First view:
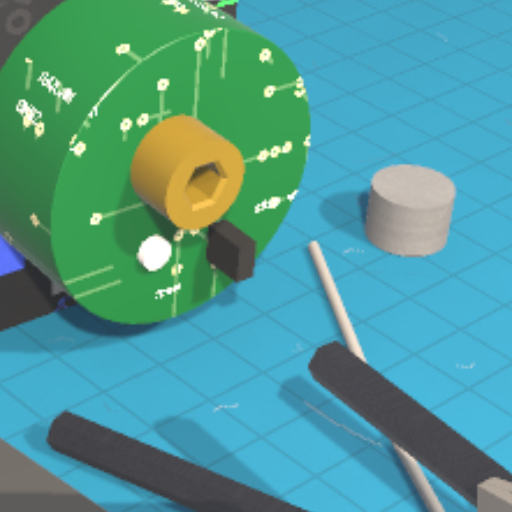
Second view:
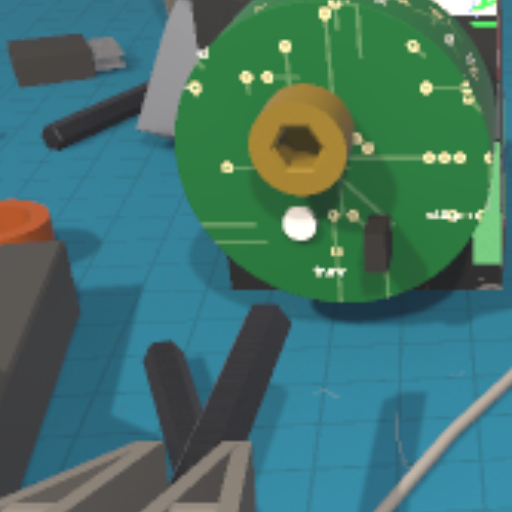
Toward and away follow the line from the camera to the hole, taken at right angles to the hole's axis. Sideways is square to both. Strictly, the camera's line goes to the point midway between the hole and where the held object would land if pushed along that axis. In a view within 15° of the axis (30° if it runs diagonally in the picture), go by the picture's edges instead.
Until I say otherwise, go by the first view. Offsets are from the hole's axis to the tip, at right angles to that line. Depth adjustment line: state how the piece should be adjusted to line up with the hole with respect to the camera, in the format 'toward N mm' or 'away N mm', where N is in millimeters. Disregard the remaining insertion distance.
toward 10 mm
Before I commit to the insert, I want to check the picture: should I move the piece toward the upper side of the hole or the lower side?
Move it toward the upper side in the picture.
